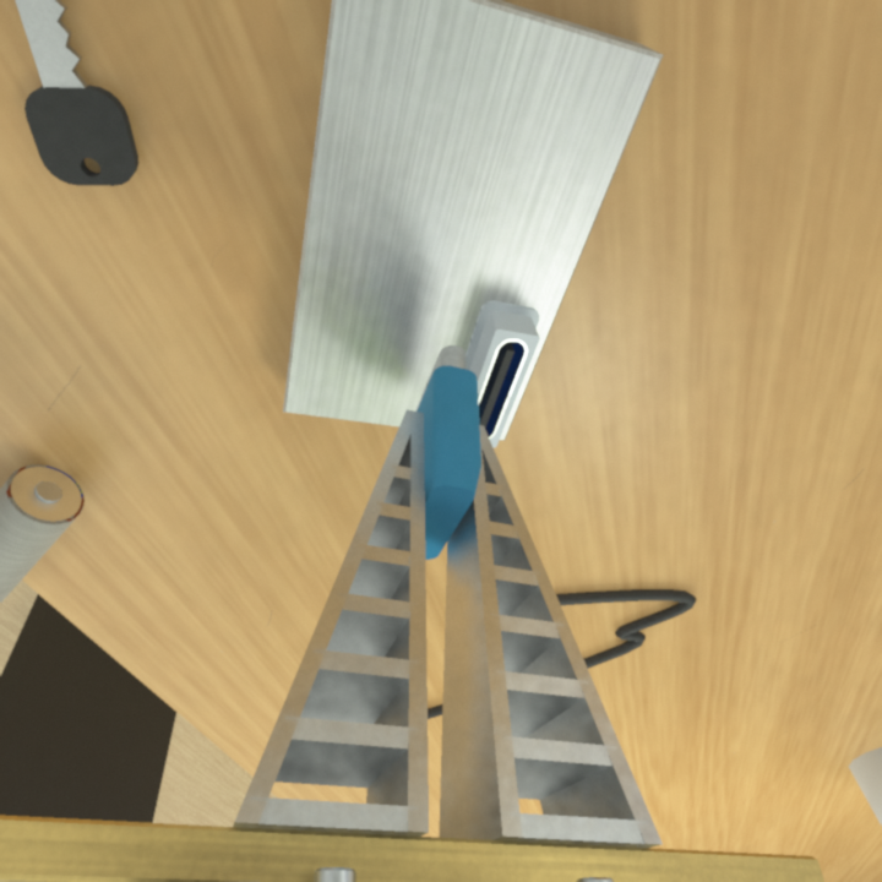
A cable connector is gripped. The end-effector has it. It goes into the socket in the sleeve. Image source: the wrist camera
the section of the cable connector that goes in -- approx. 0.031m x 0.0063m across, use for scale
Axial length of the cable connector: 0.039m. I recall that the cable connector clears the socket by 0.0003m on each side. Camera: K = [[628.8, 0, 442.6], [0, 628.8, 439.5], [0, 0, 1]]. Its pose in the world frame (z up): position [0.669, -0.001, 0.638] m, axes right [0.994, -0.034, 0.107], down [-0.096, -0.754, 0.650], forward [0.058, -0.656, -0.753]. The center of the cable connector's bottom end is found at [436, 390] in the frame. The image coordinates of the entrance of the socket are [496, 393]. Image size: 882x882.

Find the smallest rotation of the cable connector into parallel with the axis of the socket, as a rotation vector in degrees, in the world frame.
[-9, 6, 0]

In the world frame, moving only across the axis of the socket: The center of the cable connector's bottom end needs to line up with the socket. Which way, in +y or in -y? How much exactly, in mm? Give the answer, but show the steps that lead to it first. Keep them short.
Move right ≈ 14.3 mm, along [0.99, 0.17, 0.00]
Move away from the camera ≈ 7.3 mm, along [0.17, -0.99, 0.00]
y: 14.3 × 0.17 + 7.3 × -0.99 = -4.8 mm
Answer: -y, 4.8 mm

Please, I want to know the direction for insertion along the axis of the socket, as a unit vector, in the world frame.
[0.00, 0.00, -1.00]

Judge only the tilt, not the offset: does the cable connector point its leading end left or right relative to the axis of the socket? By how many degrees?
Right, 8°

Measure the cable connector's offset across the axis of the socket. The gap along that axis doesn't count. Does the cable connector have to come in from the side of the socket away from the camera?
No

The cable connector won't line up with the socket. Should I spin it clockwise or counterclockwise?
Spin it 3° counterclockwise.

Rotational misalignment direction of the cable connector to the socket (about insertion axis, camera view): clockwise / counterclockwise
clockwise

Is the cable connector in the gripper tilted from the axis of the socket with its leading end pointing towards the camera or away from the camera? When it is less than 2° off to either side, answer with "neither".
Towards

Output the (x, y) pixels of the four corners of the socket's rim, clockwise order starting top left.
[502, 339], [528, 344], [490, 440], [466, 437]

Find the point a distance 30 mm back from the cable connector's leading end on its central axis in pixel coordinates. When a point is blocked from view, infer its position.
[435, 490]

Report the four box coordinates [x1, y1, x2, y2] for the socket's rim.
[466, 339, 528, 440]

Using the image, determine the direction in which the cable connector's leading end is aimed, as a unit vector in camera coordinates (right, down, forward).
[0.00, -0.77, 0.64]

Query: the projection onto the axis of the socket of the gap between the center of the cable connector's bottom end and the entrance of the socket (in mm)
3.0 mm

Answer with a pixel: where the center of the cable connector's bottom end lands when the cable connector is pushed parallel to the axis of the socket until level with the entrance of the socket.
[435, 383]
